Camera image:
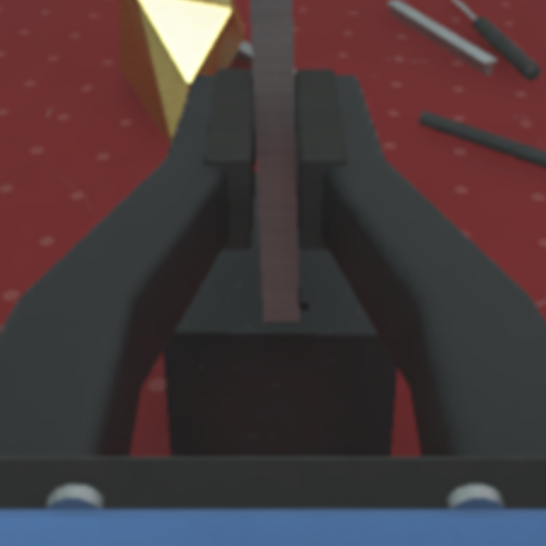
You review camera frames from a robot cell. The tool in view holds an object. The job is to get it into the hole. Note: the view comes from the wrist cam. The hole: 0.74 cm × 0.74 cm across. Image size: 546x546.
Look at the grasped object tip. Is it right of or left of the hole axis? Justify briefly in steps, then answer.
Tip at [281, 310], hole at [291, 298]
Gap along the axis ≈ 15.9 mm
Pushed straight in, it lands at [281, 370]
Its miss has a component of 10.2 px left
Scale that way ≈ 4.54 px/mm
Offset = 10.2 / 4.54 = 2.2 mm
Final answer: Left
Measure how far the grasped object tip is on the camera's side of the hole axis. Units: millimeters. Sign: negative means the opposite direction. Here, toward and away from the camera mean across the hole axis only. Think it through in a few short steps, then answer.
Tip at [281, 310], hole at [291, 298]
Gap along the axis ≈ 15.9 mm
Pushed straight in, it lands at [281, 370]
Its miss has a component of 71.6 px toward the camera
Scale that way ≈ 3.2 px/mm
Offset = 71.6 / 3.2 = 22.4 mm
Final answer: 22.4
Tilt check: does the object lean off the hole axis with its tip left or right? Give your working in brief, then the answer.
Tip at [281, 310]
50 mm back along its center line: [274, 91]
If it were straight, that would be at [282, 89]
The difference has a component of 7.8 px left
At about 5.64 px/mm, that's 7.8 / 5.64 = 1.4 mm
Its upper end leans asin(1.4 / 50) = 2° that way, so its tip points right
Final answer: Right
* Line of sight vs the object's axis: 48°
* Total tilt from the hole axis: 2°
